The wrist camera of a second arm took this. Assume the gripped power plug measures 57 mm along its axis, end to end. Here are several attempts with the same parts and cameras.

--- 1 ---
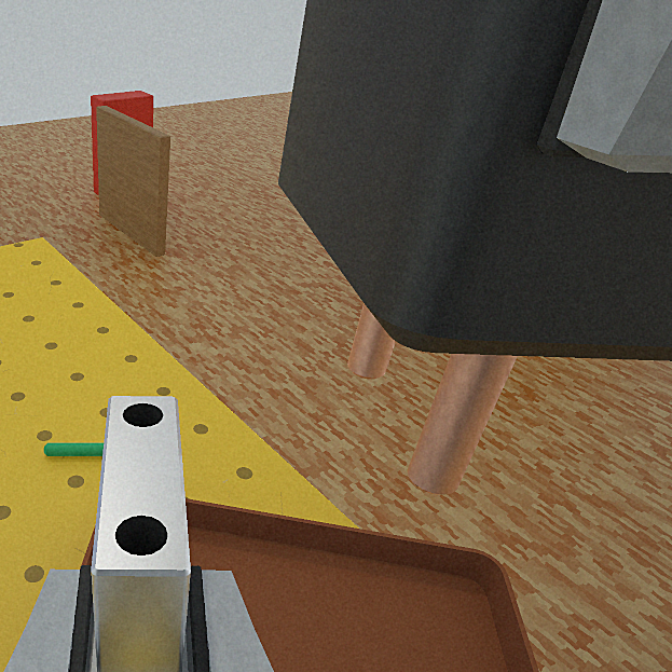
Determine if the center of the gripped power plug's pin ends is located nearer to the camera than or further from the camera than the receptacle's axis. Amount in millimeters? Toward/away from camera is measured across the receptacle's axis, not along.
Further, 8.6 mm

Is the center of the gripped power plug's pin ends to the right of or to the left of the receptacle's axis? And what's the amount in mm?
Right, 25.0 mm

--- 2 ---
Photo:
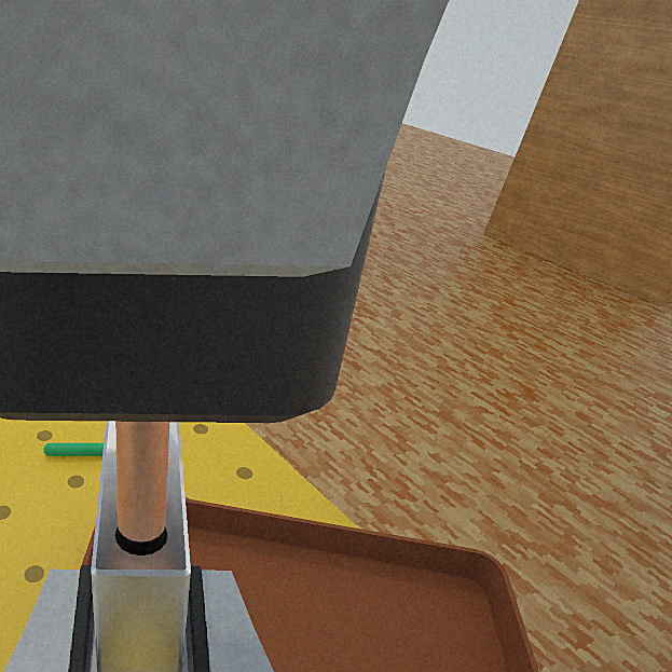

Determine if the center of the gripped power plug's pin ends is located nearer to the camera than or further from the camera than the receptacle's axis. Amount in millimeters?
0.0 mm

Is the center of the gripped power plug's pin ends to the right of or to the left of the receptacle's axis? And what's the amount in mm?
0.0 mm

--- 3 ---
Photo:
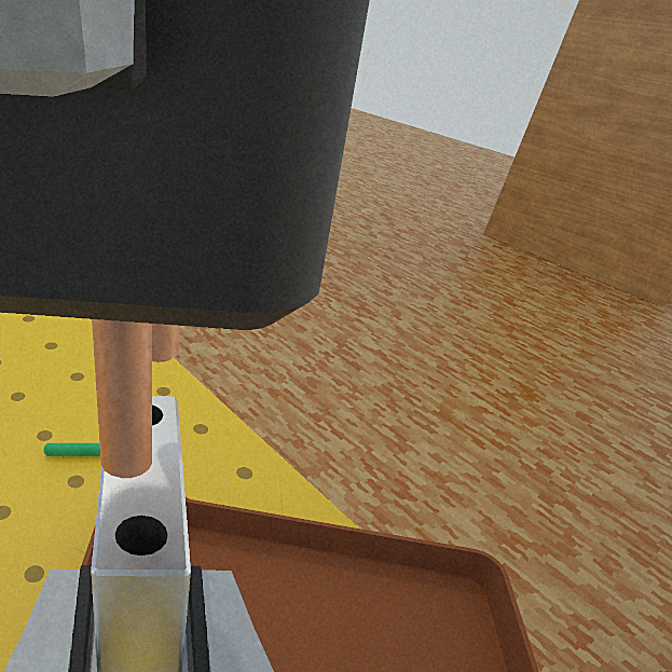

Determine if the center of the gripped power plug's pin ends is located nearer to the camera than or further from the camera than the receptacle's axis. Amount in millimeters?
0.0 mm

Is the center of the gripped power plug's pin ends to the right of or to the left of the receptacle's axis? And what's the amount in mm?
Right, 0.2 mm

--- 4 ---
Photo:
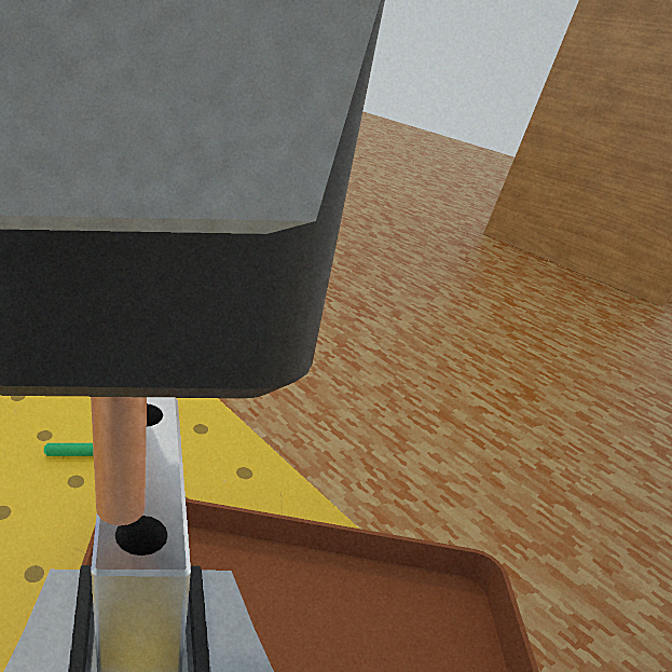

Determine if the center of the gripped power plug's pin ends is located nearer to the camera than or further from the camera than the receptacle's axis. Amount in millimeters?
0.0 mm

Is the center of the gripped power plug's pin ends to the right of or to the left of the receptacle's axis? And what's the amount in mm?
Left, 1.9 mm

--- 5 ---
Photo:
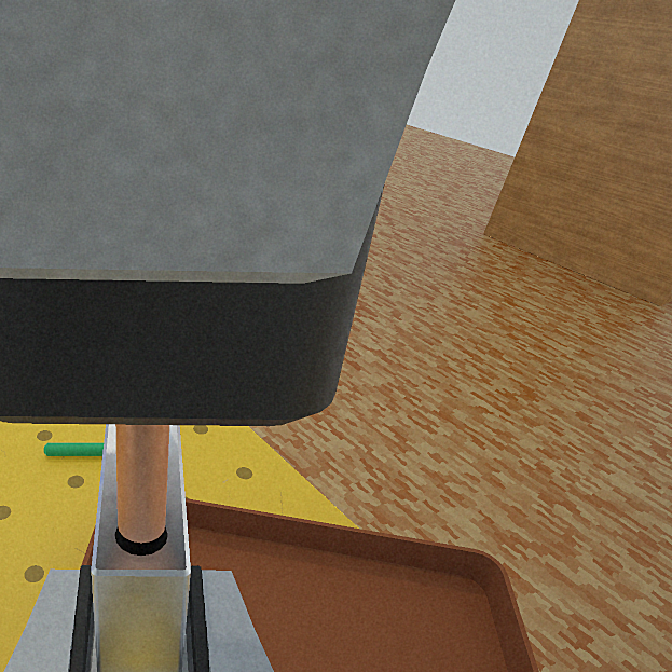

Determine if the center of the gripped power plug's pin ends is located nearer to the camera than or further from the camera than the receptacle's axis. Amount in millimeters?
0.0 mm

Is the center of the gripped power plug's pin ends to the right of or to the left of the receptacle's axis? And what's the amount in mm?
0.0 mm

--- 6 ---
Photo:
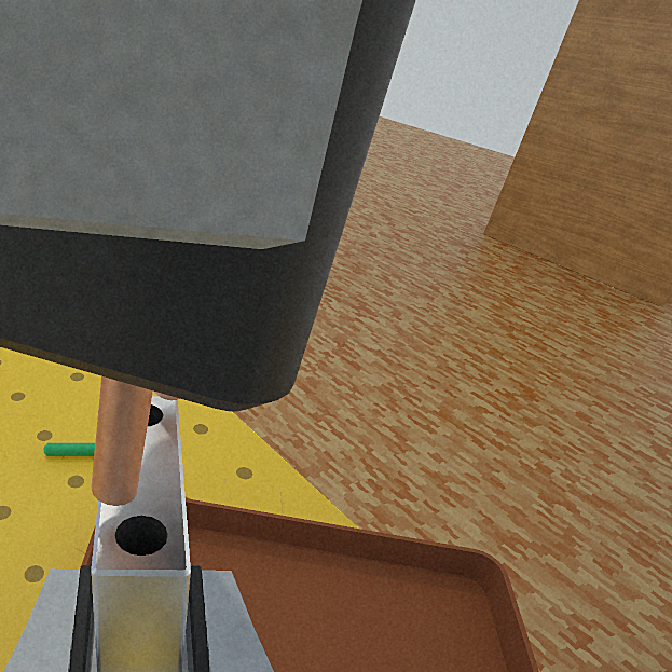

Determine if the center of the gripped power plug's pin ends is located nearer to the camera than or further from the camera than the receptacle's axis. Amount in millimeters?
Further, 2.4 mm

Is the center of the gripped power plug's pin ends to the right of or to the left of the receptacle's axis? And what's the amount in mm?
Right, 0.3 mm
